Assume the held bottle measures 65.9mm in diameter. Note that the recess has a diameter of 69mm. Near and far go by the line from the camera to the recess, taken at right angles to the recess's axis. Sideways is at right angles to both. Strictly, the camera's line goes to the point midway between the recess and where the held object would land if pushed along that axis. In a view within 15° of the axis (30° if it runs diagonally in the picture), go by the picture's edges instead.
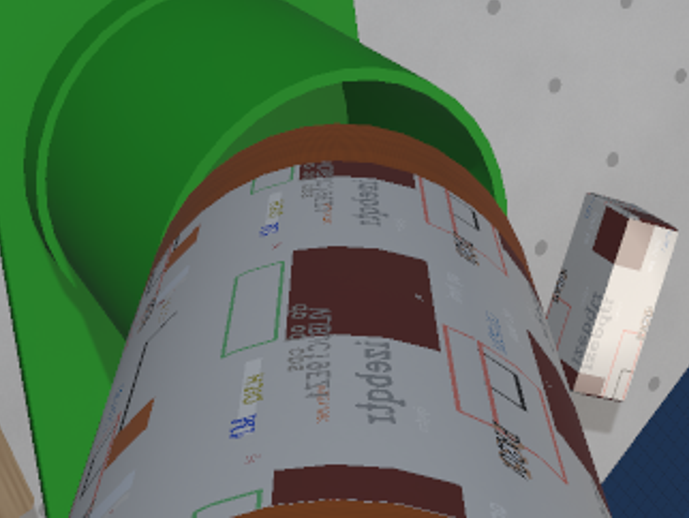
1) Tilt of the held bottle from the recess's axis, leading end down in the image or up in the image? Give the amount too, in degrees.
17.3° up
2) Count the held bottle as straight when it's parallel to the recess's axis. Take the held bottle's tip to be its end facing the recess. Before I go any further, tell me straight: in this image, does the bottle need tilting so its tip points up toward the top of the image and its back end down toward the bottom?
No
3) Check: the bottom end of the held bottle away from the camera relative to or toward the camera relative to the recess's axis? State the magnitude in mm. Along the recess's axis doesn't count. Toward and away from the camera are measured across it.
5.9 mm toward
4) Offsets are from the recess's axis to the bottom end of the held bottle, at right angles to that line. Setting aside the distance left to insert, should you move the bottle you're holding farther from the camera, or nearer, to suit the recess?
Farther
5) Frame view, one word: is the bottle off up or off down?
down
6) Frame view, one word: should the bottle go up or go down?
up
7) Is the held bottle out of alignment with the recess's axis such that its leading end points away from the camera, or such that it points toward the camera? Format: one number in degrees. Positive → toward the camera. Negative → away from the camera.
-22.2
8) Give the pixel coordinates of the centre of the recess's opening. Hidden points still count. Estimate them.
(340, 268)
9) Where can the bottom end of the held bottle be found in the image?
(340, 313)
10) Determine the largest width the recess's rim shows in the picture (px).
397
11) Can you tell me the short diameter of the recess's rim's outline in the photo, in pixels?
309
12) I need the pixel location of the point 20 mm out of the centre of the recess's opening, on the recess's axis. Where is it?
(395, 316)
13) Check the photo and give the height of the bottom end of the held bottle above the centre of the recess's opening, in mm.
15.5
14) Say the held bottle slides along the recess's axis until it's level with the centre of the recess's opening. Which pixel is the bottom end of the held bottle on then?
(300, 276)
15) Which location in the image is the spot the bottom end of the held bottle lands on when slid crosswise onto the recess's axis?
(382, 304)
